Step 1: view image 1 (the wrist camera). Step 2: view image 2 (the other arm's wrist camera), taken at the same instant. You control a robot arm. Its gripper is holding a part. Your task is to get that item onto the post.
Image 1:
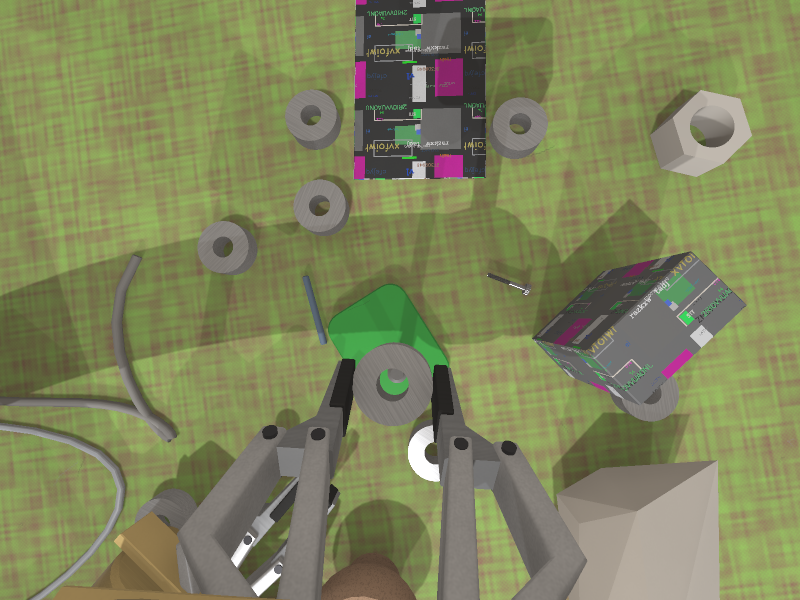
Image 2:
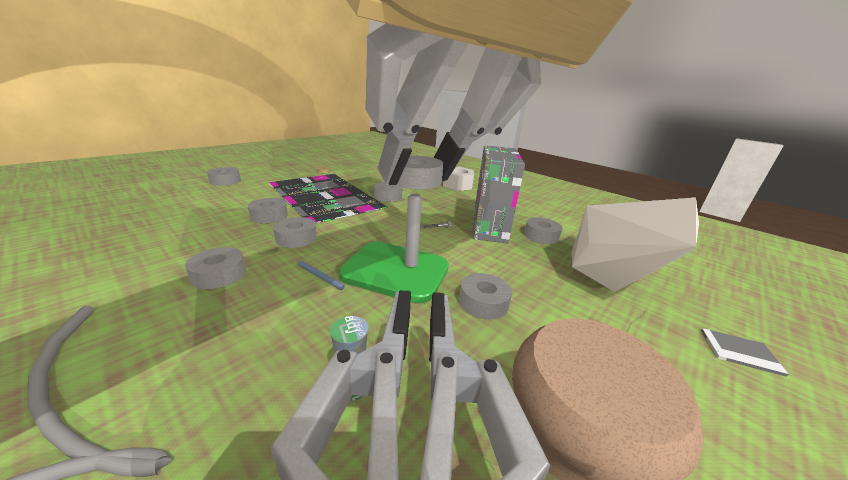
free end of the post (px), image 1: (396, 373)
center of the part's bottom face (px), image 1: (394, 379)
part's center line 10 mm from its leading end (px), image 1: (392, 383)
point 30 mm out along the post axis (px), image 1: (392, 387)
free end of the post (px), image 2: (414, 194)
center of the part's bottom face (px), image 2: (416, 181)
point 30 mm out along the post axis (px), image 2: (417, 148)
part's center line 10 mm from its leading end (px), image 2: (416, 165)
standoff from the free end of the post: 9.6 mm
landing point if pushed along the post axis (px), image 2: (415, 195)
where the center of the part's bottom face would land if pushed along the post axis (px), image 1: (396, 375)

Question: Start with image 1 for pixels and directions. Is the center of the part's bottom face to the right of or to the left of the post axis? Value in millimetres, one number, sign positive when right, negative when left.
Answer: -0.4

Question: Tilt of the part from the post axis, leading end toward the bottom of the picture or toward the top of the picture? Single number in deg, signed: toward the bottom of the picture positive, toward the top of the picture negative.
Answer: +1

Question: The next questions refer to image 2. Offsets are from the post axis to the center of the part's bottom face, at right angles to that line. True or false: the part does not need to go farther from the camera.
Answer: False

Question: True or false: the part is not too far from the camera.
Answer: True
